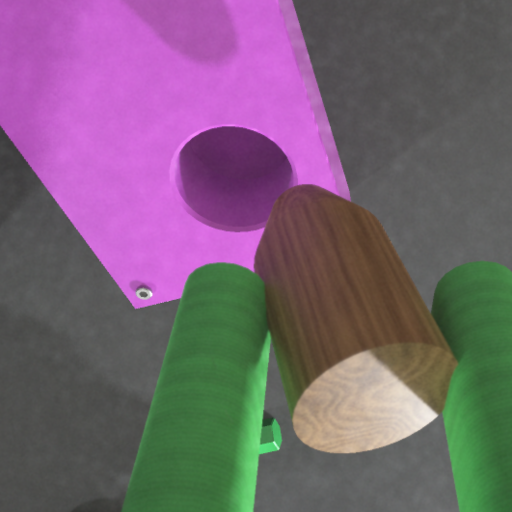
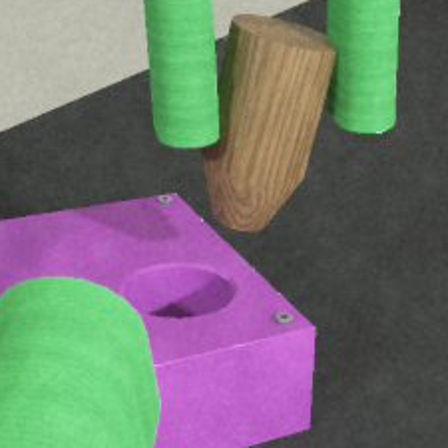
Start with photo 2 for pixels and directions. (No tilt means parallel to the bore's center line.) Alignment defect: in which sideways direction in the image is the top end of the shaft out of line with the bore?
Right
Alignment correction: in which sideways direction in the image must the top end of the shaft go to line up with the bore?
Left
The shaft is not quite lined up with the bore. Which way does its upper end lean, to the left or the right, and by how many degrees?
To the right, 11.9°
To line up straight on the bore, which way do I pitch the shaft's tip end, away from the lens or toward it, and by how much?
Away from the lens, 1.6°
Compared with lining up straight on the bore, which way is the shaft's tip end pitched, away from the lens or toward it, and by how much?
Toward the lens, 1.6°
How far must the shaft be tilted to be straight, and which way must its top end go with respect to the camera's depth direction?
1.6 degrees, top end toward the camera
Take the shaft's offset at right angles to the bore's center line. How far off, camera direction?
6 mm too far from the camera.
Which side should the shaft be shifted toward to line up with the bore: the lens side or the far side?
the lens side
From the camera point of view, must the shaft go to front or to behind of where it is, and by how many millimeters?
To front, 6 mm
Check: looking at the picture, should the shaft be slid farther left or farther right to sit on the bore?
Farther left
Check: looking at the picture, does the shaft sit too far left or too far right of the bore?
Too far right
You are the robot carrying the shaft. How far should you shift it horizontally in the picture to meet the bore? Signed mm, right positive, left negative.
-14 mm
